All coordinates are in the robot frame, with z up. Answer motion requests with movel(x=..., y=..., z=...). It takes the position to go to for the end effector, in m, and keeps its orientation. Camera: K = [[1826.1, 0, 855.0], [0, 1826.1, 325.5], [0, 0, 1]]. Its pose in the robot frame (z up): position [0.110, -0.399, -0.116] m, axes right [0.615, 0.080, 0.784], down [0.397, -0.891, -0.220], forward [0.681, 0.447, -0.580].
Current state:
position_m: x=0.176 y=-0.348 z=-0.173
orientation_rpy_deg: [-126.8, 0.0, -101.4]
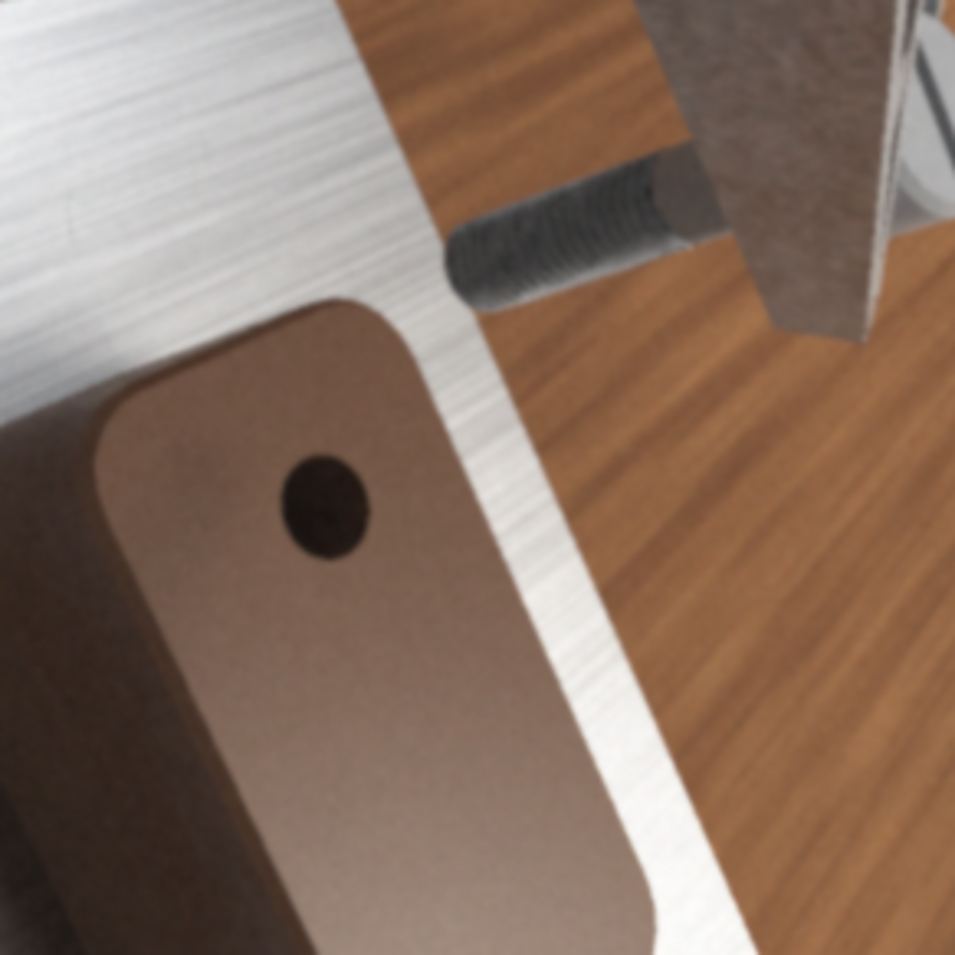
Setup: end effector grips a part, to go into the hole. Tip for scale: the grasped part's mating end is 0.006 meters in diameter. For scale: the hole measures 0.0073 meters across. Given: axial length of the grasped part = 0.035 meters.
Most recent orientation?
[-126.8, 0.0, -101.4]

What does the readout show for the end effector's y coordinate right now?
-0.348
